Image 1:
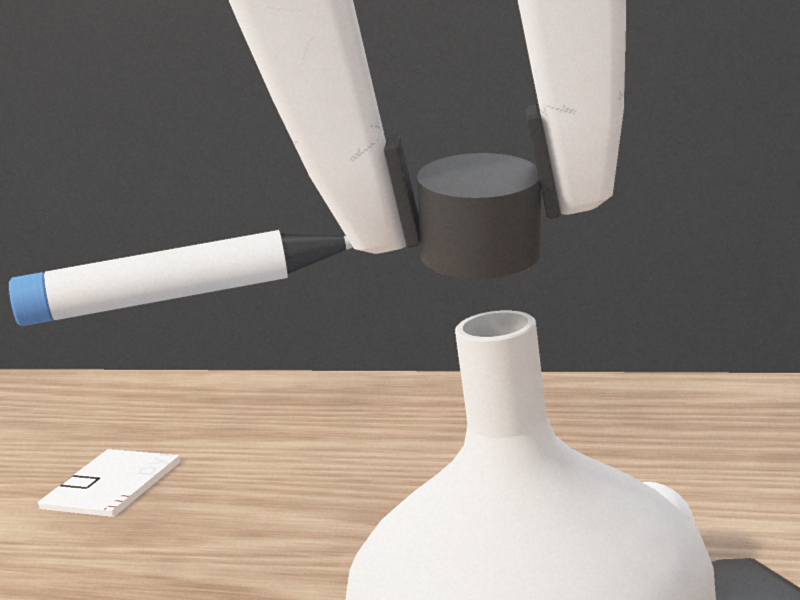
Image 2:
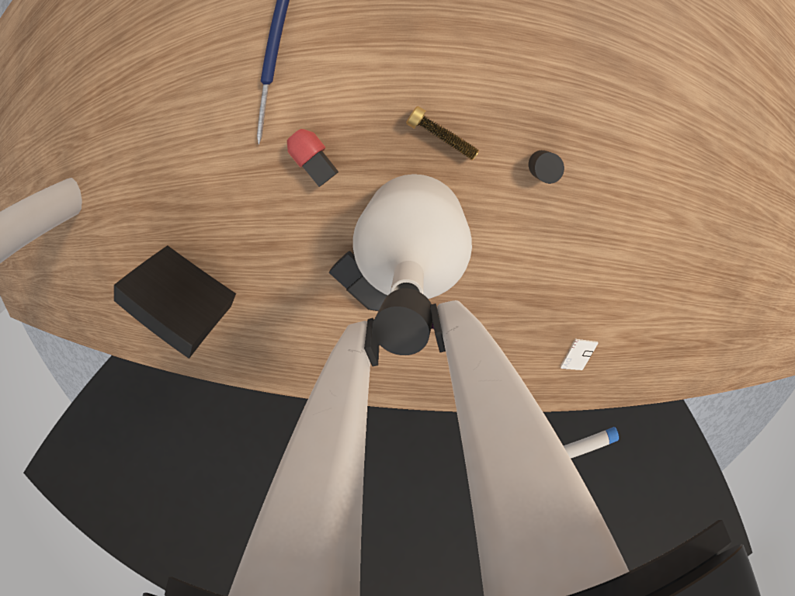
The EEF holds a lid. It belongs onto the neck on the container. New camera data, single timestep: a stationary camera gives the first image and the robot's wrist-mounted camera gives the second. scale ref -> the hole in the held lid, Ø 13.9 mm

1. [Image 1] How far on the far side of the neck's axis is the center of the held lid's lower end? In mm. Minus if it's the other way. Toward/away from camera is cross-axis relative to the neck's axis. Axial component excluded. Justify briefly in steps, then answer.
Image 1: leading end at [480, 254], neck at [495, 324]
Image 2: leading end at [407, 311], neck at [406, 294]
Let g be the gap along the axis, d the offset away from image 1's camera, and s the offset to the right in image 1
s ≈ -0.9 mm
In image 1 it looks 10.8 mm out along the axis: 0.94 g + 0.35 d = 10.8
In image 2 it looks 6.1 mm out along the axis: 0.52 g + 0.79 d + 0.32 s = 6.1
Solving: g = 11.2 mm, d = 0.7 mm
So: 0.7
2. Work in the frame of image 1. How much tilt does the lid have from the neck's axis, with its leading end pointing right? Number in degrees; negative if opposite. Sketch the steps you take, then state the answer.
Leading end at [480, 254]
10 mm back along its center line: [479, 193]
If it were straight, that would be at [472, 192]
The difference has a component of 6.3 px right
At about 6.68 px/mm, that's 6.3 / 6.68 = 0.9 mm
Its tail end leans asin(0.9 / 10) = 5° that way, so its leading end points left
So: -5
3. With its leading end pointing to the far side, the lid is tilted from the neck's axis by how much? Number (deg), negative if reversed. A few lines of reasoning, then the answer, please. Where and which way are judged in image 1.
If it were straight, the lid would be seen about 72° from end-on
It's seen about 66° from end-on
Its tail end leans 72 - 66 = 6° to the near side, so its leading end points to the far side
So: 6
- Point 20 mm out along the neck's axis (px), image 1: [479, 200]
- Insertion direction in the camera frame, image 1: [0.14, 0.93, 0.33]
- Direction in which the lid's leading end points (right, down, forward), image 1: [0.04, 0.90, 0.44]
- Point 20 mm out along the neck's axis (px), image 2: [403, 325]
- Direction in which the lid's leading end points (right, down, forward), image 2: [0.21, -0.45, 0.87]
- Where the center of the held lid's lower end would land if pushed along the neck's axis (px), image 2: [409, 294]
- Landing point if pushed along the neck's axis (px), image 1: [489, 323]
